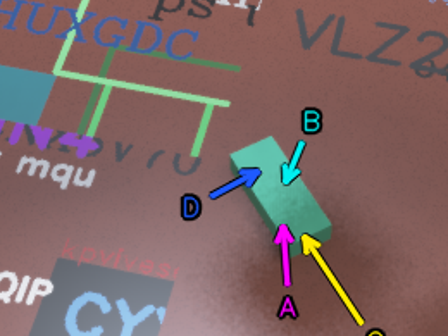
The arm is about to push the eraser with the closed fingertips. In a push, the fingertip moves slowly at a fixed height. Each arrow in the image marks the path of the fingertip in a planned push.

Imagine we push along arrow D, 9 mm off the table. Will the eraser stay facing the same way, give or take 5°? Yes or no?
No

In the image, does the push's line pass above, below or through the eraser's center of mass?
Above it

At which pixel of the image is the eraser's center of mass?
(279, 196)

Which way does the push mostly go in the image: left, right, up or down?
right

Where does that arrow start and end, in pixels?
From (212, 195) to (257, 171)
